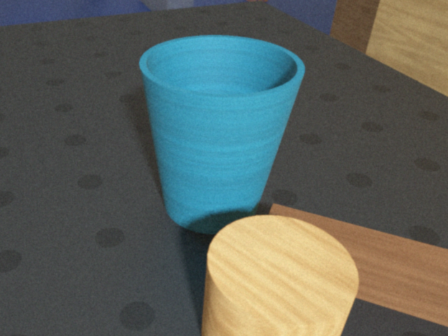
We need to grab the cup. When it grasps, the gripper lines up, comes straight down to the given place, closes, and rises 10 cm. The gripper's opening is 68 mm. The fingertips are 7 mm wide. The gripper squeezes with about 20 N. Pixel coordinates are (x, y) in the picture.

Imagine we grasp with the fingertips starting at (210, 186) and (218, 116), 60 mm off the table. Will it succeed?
Yes.
